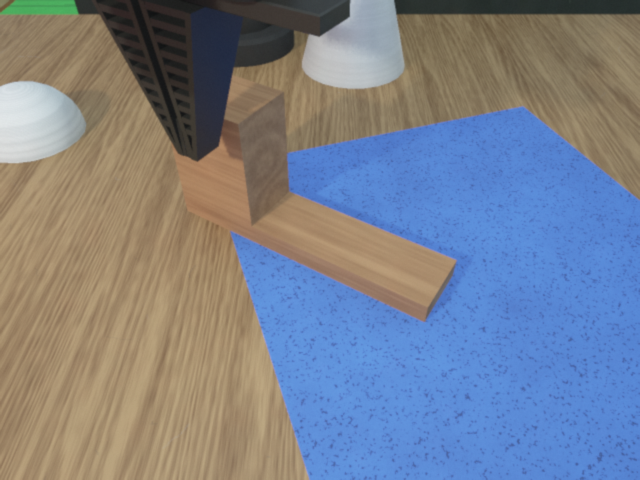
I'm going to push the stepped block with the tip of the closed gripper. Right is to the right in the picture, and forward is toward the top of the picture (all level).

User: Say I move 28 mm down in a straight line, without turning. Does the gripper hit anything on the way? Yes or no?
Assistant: No
